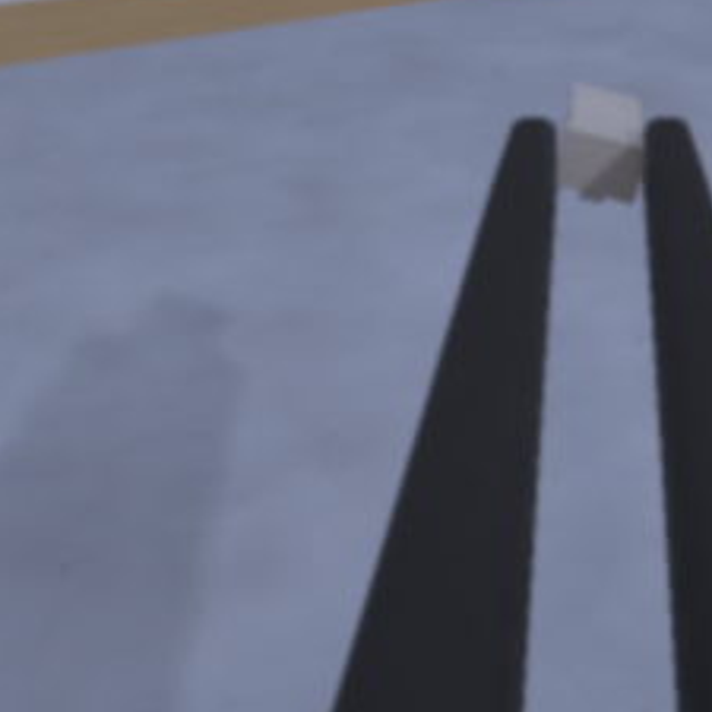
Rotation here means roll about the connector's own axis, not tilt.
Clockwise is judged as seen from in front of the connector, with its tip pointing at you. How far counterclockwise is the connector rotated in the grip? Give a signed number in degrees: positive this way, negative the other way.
+15
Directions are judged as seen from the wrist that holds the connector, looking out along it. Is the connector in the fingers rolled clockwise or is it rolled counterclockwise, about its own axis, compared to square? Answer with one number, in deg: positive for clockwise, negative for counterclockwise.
+15
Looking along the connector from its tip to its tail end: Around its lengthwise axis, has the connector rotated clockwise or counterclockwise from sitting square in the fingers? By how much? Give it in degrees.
Counterclockwise, 15°
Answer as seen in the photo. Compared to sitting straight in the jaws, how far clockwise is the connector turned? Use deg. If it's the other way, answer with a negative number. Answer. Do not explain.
+15
